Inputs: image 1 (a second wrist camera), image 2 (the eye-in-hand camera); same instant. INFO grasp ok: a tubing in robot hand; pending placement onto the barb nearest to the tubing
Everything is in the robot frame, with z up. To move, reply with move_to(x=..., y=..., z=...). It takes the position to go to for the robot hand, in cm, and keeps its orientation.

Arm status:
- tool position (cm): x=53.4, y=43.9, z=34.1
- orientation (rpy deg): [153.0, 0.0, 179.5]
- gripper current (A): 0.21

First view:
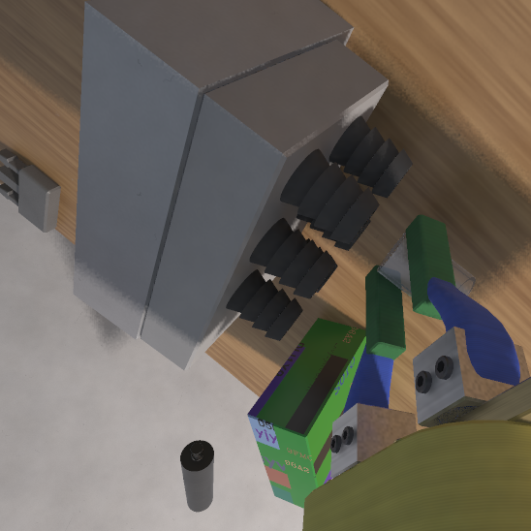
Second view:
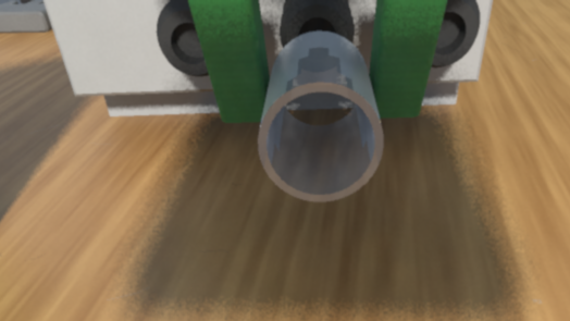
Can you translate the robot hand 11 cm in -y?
move_to(x=53.4, y=32.9, z=34.1)
